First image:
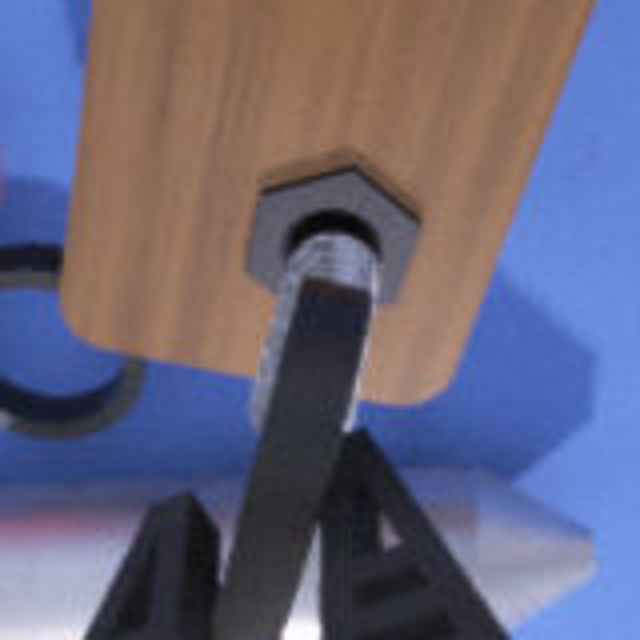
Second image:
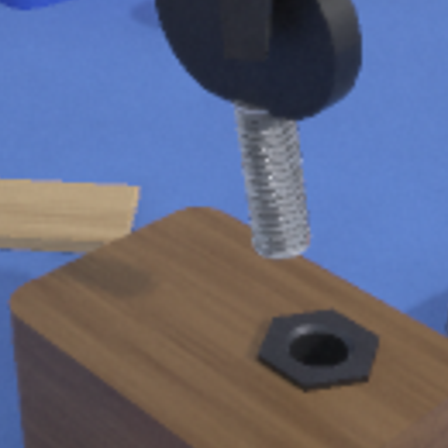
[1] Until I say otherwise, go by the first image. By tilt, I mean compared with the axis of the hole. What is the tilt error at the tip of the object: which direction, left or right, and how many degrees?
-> Right, 4°
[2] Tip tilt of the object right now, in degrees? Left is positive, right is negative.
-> -4°
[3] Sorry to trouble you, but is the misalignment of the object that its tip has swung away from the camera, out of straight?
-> Yes
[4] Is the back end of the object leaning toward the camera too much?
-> Yes
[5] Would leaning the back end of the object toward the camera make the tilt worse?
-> Yes
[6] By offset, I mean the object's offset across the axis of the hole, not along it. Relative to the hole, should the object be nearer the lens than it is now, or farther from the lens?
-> Farther
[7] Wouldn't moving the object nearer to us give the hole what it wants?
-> No
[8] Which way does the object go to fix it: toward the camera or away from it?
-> Away from the camera, 8.9 mm.
